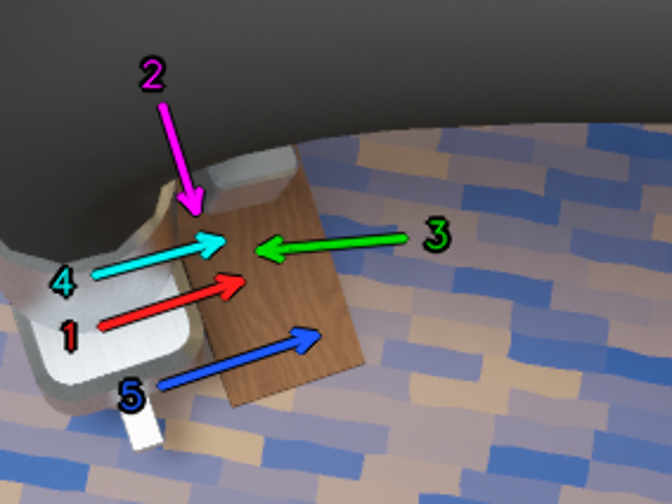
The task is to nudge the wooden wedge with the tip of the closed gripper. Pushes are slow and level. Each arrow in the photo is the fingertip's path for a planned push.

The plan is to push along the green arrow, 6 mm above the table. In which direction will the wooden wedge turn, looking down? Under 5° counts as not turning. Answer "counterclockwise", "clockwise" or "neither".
neither
